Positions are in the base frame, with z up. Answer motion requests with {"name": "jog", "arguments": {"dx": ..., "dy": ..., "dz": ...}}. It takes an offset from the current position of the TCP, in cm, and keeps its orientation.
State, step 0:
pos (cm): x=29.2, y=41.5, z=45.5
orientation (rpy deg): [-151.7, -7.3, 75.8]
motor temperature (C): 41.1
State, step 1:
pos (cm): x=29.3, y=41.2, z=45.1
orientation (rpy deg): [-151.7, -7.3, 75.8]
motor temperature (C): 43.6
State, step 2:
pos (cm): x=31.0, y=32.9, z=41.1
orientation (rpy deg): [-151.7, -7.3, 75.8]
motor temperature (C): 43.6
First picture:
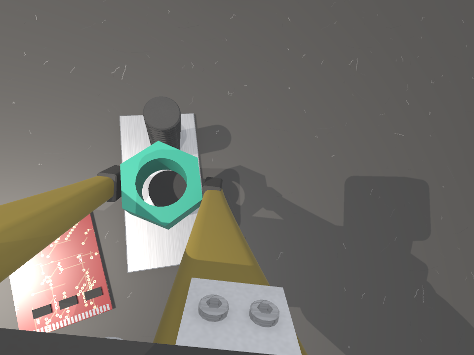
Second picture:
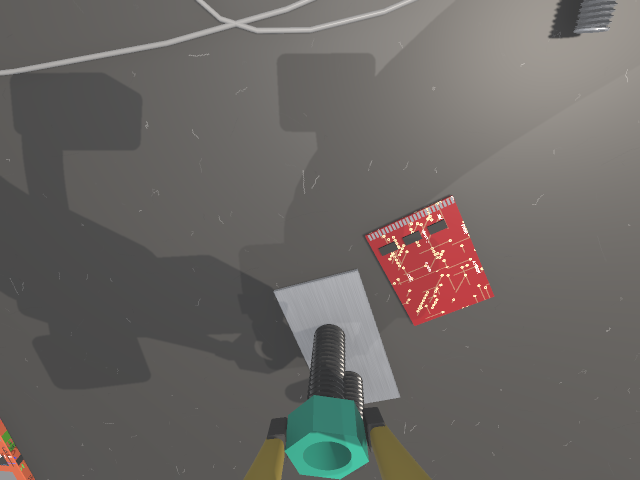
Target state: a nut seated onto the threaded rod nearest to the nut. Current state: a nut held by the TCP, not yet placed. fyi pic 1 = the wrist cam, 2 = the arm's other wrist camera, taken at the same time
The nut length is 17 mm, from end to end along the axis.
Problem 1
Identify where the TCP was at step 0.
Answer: x=29.2, y=41.5, z=45.5
